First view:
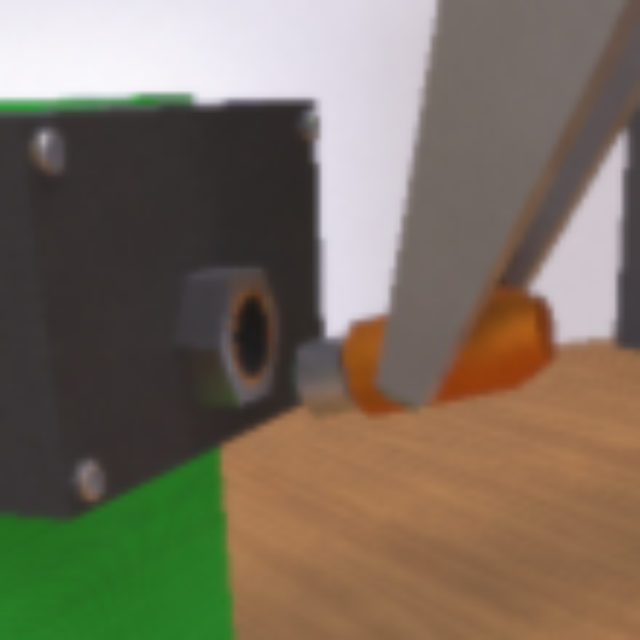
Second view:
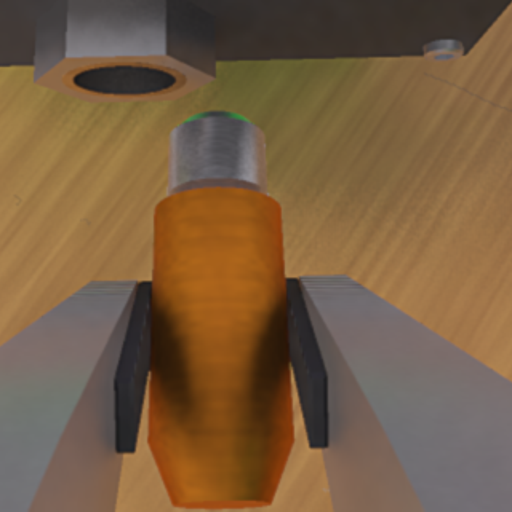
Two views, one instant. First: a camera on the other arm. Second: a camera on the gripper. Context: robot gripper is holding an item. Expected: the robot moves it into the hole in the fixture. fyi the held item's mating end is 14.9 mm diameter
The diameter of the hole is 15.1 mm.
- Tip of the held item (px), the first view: (303,382)
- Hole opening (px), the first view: (251,336)
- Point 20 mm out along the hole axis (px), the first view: (347,340)
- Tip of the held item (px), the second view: (216,126)
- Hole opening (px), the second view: (124,80)
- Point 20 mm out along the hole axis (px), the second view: (122,220)
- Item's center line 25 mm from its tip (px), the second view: (218,287)
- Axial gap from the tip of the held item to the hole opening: 4.5 mm
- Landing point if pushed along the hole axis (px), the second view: (215,98)
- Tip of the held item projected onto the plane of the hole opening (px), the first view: (283,381)
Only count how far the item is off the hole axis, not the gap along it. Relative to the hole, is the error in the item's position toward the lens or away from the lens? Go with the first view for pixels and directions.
Away from the lens
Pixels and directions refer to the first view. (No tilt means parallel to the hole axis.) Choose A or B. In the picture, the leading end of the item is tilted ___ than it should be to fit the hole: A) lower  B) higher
A
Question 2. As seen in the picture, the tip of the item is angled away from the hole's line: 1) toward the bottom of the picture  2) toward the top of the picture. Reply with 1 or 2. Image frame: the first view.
1
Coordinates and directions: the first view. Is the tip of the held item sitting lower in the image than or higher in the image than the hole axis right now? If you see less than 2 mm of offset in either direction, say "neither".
Lower
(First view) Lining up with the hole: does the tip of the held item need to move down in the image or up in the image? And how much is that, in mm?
8.2 mm up
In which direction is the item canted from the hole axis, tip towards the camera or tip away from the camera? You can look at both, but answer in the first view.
Away
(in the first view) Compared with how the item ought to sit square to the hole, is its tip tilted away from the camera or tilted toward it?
Away from the camera
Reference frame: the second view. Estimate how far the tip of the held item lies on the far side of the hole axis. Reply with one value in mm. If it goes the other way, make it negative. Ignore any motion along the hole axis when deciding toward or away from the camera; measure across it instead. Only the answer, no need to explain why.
10.1
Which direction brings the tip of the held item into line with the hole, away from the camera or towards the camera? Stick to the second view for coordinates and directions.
Towards
